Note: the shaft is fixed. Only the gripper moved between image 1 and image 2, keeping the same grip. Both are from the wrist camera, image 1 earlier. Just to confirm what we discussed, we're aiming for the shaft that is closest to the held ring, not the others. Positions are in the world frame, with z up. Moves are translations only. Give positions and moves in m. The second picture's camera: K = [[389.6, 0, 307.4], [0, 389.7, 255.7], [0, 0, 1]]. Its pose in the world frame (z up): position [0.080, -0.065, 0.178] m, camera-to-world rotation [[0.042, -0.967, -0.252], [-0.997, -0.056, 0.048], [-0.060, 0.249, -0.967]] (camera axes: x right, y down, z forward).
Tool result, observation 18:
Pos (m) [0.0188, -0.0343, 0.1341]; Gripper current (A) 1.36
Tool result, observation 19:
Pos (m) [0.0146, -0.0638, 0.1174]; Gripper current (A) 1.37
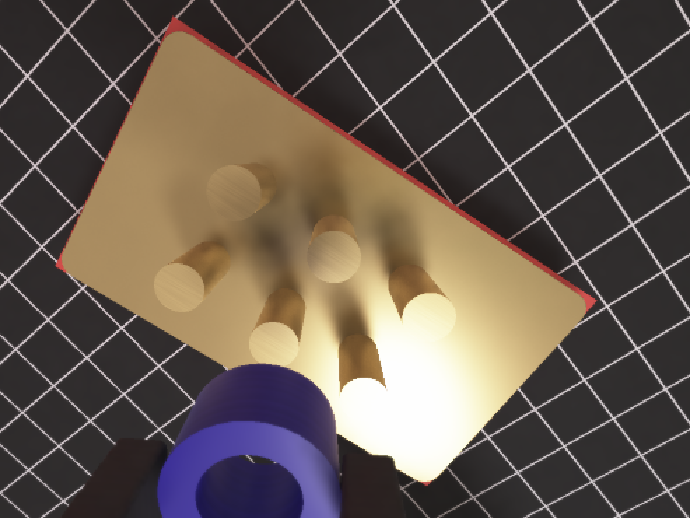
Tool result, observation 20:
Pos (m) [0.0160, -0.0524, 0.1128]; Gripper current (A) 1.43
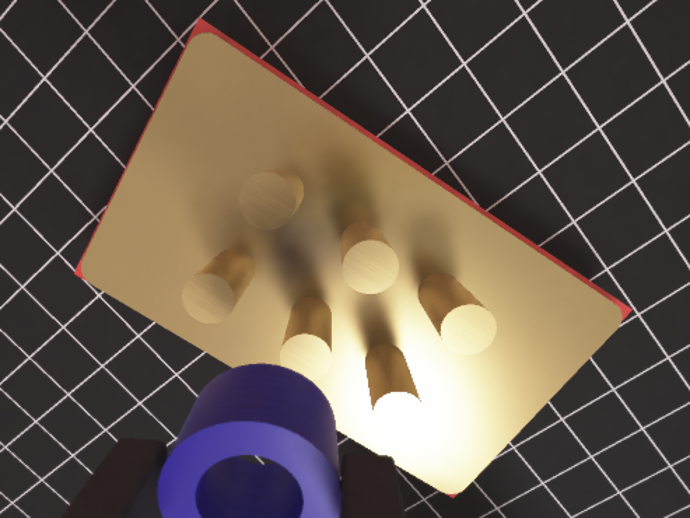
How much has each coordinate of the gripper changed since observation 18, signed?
[-0.0028, -0.0181, -0.0213]
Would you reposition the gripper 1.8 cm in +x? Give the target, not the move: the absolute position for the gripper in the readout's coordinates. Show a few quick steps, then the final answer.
Now at [0.0160, -0.0524, 0.1128]
Move by [0.0180, 0.0000, 0.0000]
x: 0.0160 + 0.0180 = 0.0340
y: -0.0524 + 0.0000 = -0.0524
z: 0.1128 + 0.0000 = 0.1128
So: [0.0340, -0.0524, 0.1128]
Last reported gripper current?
1.43 A
